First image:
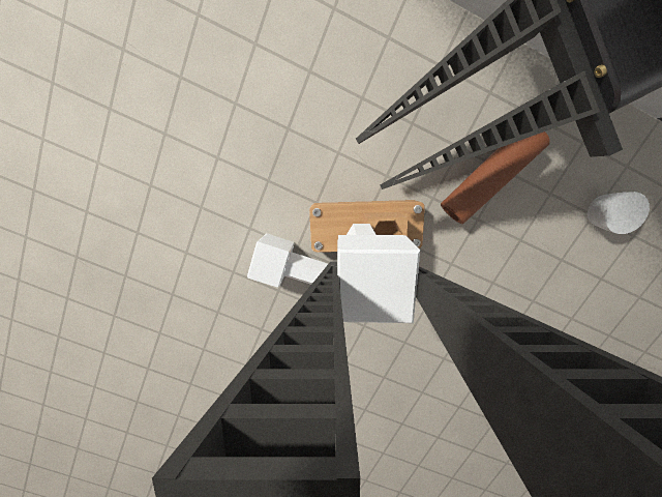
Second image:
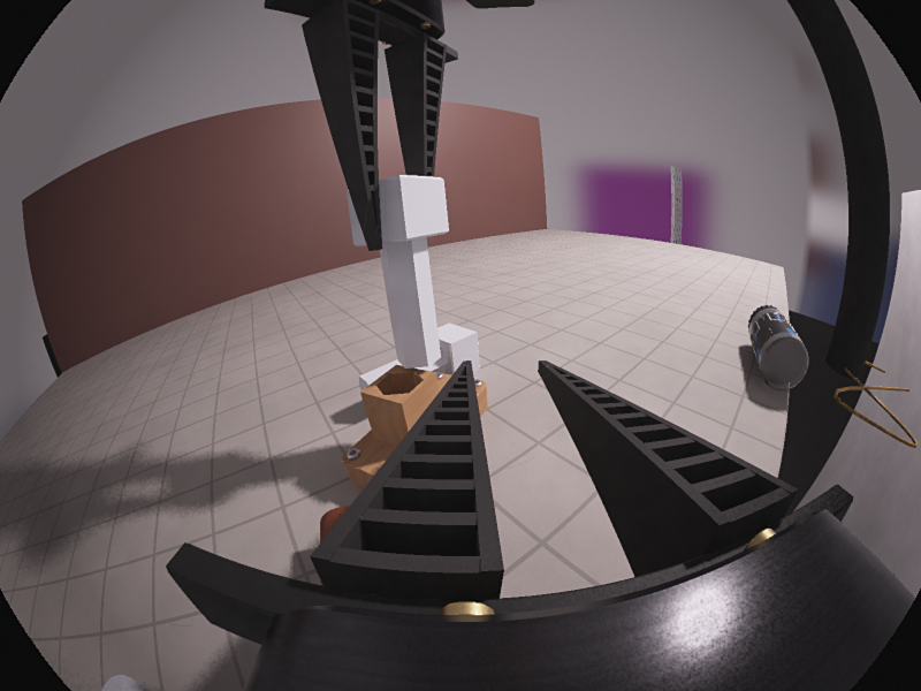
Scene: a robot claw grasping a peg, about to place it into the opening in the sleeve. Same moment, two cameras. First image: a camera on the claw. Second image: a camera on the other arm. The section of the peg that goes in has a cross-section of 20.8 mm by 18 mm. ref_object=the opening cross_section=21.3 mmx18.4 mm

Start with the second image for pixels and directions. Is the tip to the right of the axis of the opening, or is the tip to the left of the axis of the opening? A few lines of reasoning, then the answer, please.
Tip at (419, 359), opening at (398, 382)
Gap along the axis ≈ 2.7 mm
Pushed straight in, it lands at (420, 364)
Its miss has a component of 24.4 px to the right
Scale that way ≈ 2.18 px/mm
Offset = 24.4 / 2.18 = 11.2 mm
=> Right

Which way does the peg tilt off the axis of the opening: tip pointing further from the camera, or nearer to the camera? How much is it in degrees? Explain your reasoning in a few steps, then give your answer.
If it were straight, the peg would be seen about 64° from end-on
It's seen about 66° from end-on
Its tail end leans 66 - 64 = 2° further from the camera, so its tip points nearer to the camera
=> Nearer, 2°

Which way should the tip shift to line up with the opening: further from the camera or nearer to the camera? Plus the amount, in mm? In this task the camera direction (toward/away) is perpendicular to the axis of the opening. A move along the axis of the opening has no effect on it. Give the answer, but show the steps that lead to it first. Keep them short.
The second image: tip at (419, 359), opening at (398, 382)
The first image: tip at (361, 237), opening at (387, 235)
Let g be the gap along the axis, d the offset away from the second image's camera, and s the offset to the right in the second image
s ≈ 11.2 mm
In the second image it looks 8.6 mm out along the axis: 0.87 g + 0.49 d - 0.02 s = 8.6
In the first image it looks -12.9 mm across the axis (right is positive): -1.0 d + 0.03 s = -12.9
Solving: g = 2.7 mm, d = 13.2 mm
=> Nearer, 13.2 mm
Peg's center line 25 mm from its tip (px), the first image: (364, 247)
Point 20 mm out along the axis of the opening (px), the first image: (393, 242)
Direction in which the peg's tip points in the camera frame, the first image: [0.03, -0.27, 0.96]
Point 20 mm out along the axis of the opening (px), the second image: (390, 340)
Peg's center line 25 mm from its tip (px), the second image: (411, 308)
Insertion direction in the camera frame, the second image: [0.09, 0.90, 0.42]
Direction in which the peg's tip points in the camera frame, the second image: [0.09, 0.92, 0.38]
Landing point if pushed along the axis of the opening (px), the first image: (360, 236)

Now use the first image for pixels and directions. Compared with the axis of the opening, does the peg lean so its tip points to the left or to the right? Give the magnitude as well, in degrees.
Right, 2°

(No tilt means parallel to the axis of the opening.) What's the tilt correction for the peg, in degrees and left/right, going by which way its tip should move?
2° left

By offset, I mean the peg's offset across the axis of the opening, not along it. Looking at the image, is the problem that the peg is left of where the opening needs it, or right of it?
It's left of it.

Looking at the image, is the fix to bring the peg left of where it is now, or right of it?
The fix is to bring it right.
